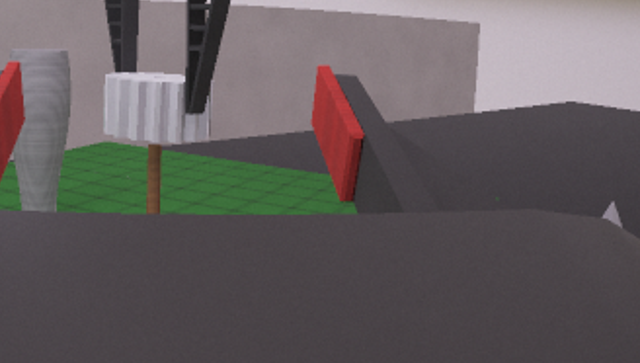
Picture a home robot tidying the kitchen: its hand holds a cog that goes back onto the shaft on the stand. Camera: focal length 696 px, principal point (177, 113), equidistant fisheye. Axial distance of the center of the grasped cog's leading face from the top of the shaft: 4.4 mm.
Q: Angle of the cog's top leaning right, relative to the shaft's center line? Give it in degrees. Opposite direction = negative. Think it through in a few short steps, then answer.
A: Leading end at (156, 133)
20 mm back along its center line: (159, 83)
If it were straight, that would be at (158, 83)
The difference has a component of 1.1 px right
At about 2.54 px/mm, that's 1.1 / 2.54 = 0.4 mm
Its top leans asin(0.4 / 20) = 1° that way, so its leading end points left
So: 1
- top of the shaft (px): (154, 145)
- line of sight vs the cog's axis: 81 degrees
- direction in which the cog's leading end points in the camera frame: [-0.06, 0.99, 0.13]
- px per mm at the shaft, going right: 2.5
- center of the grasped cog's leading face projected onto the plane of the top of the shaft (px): (156, 144)
